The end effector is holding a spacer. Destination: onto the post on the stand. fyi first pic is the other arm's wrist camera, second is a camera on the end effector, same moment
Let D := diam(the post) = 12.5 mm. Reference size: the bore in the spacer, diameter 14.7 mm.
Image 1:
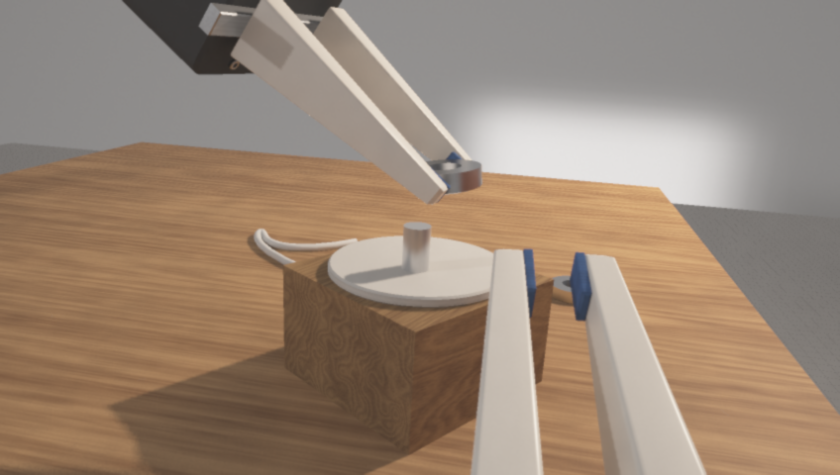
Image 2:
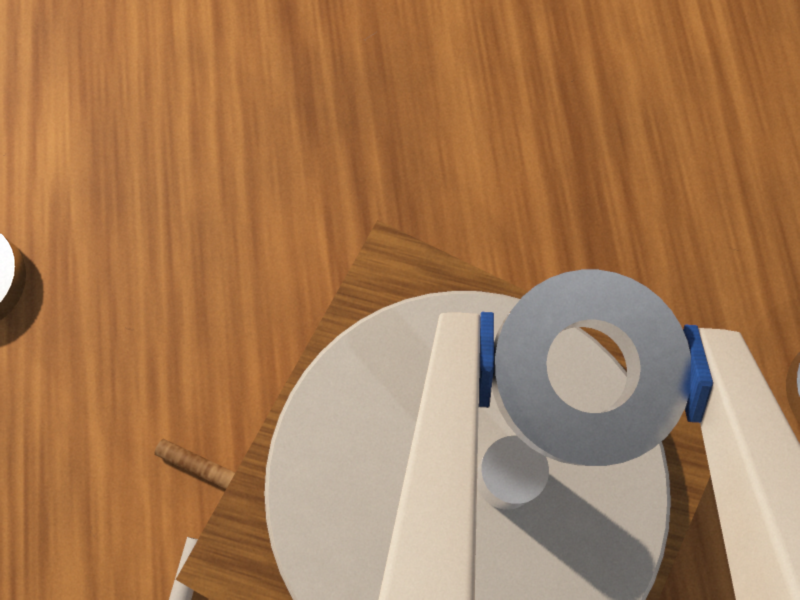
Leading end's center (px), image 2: (582, 370)
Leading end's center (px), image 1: (444, 185)
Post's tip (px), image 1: (417, 225)
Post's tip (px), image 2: (515, 469)
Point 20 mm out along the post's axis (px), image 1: (419, 181)
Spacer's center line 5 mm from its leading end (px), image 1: (444, 173)
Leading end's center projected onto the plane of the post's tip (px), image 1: (441, 235)
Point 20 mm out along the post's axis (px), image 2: (526, 457)
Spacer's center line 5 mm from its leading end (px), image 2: (589, 367)
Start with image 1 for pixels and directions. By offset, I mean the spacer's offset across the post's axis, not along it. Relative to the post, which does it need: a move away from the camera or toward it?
away
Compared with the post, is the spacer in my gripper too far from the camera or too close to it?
It's too close to the camera.
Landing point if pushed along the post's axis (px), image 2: (563, 394)
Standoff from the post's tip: 21.7 mm
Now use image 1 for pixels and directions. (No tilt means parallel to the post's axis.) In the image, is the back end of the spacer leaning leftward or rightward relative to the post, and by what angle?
Leftward, 7°
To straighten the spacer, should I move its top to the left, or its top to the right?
Top to the right
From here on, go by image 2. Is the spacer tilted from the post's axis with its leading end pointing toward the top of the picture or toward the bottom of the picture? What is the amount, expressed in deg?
Up, 6°
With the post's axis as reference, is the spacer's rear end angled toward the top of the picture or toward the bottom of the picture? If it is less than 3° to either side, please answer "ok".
Down
